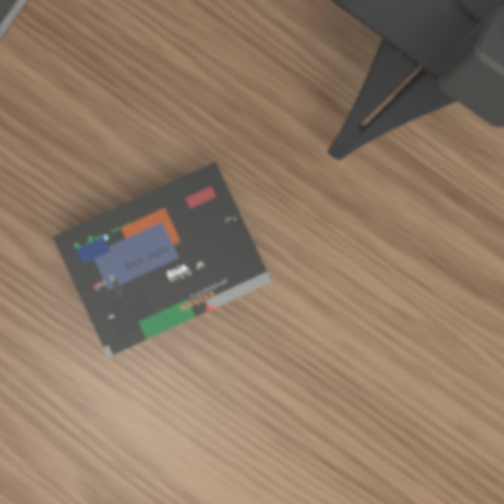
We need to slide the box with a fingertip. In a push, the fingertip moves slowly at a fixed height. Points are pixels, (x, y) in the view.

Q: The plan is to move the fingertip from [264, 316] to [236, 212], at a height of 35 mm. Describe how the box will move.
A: It slides, and turns counterclockwise by about 35° (seen from above).

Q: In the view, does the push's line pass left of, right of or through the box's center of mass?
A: Right of it

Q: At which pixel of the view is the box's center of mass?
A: [159, 260]

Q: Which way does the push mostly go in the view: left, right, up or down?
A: up
